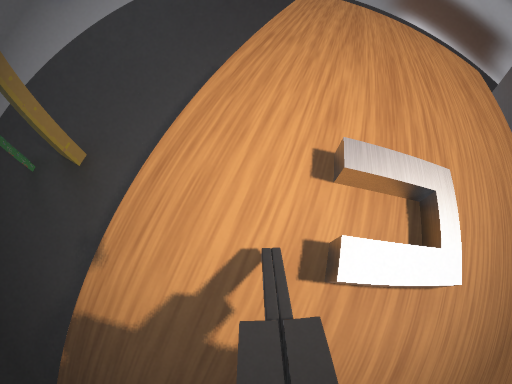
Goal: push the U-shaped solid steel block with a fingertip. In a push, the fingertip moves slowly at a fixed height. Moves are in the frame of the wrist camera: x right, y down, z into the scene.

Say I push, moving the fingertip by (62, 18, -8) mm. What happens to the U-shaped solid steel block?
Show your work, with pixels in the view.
The push goes from (270, 253) to (362, 277).
In the view, it goes mostly right.
The center of mass is at (411, 219).
The push's line passes below the center of mass.
Pushing right, below the center of mass, turns it counterclockwise.
Answer: It slides, and turns counterclockwise by about 15° (seen from above).

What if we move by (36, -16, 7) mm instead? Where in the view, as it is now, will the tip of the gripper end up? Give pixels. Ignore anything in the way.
(323, 225)

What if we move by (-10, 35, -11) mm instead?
(255, 309)
